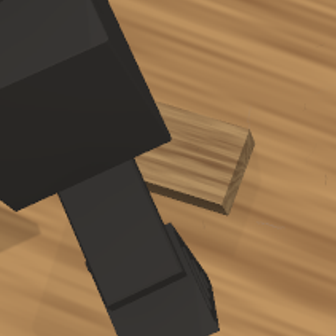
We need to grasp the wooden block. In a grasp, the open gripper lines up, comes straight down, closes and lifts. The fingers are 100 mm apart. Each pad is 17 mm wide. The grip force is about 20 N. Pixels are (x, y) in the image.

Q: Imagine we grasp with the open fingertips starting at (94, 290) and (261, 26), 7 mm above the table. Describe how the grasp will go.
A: It's held firmly, and lifts cleanly.
